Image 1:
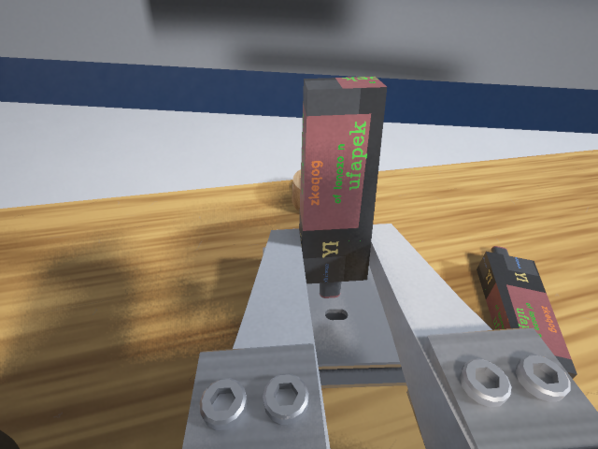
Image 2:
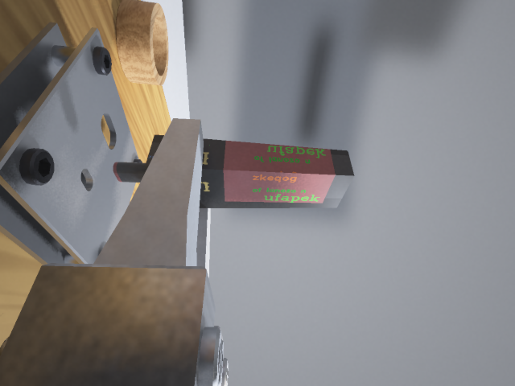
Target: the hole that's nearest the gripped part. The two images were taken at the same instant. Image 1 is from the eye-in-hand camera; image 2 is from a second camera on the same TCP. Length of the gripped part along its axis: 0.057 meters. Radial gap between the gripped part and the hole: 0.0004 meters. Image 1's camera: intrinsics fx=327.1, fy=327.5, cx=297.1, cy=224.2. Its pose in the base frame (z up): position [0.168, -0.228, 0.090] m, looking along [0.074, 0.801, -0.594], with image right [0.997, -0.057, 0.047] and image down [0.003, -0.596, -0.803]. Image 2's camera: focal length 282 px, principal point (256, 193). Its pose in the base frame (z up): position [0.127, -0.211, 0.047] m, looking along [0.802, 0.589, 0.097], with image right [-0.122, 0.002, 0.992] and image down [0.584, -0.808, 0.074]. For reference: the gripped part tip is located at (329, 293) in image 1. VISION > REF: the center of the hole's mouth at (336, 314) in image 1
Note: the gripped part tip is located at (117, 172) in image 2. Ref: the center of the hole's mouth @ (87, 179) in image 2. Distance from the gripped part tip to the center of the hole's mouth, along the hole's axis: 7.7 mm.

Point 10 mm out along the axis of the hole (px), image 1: (340, 291)
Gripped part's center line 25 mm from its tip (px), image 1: (334, 223)
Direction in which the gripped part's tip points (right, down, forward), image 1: [0.01, 0.80, 0.59]
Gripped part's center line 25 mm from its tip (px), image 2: (218, 175)
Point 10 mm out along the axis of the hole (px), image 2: (128, 182)
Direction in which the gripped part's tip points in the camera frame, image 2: [-1.00, -0.04, -0.05]
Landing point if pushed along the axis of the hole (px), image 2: (84, 169)
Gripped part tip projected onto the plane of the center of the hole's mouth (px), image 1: (327, 311)
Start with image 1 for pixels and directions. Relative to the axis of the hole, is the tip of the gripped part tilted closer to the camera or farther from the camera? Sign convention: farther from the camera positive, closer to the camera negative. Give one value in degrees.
1
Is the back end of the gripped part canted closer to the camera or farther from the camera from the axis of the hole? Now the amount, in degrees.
1° closer
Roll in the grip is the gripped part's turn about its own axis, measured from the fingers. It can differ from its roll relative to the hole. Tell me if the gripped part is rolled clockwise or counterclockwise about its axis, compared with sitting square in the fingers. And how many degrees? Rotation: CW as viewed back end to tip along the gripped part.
0°
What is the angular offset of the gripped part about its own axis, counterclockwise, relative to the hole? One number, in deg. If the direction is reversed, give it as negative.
1
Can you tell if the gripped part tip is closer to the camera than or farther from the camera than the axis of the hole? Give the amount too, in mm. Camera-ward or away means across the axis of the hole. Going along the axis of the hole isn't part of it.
0 mm
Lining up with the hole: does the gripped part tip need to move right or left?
Right
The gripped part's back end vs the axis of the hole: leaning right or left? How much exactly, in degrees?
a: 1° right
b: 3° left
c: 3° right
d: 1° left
b
